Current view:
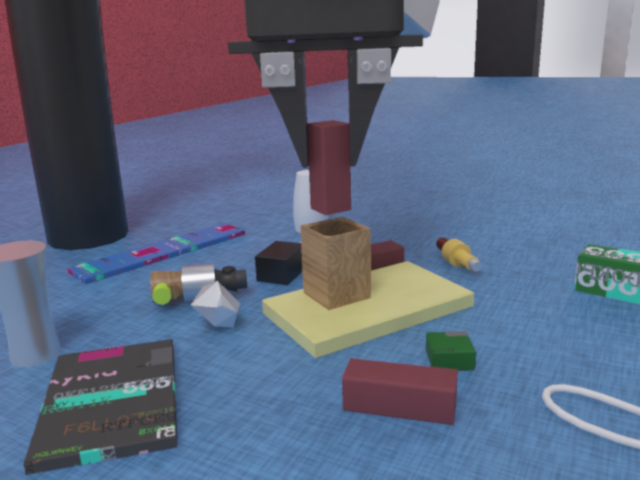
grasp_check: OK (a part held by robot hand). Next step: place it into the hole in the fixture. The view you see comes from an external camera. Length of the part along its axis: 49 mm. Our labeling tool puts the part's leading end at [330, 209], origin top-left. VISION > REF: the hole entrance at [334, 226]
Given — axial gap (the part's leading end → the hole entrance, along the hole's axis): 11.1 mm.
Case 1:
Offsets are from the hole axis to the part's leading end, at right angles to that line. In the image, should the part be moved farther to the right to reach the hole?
Yes

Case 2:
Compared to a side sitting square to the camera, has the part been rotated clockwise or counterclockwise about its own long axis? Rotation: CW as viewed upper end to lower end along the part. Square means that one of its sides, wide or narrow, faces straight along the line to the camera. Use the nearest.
Counterclockwise

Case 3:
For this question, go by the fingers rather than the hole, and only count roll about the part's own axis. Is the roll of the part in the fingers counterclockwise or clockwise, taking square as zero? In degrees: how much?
Counterclockwise, 32 deg

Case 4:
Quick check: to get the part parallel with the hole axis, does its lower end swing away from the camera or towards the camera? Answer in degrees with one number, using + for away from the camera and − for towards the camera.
0

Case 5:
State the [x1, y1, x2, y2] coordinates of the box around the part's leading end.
[309, 203, 352, 215]

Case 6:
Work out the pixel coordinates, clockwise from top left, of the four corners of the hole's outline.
[306, 225], [341, 217], [364, 228], [327, 236]

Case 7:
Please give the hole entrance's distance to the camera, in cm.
35.3 cm

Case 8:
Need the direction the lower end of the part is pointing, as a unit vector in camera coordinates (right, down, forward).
[0.04, 0.94, 0.34]

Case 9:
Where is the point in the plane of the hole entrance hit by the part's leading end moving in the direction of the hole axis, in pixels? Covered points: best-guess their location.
[331, 227]

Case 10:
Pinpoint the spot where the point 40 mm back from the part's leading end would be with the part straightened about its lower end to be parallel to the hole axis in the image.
[328, 140]

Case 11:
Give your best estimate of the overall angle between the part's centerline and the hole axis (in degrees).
0 deg
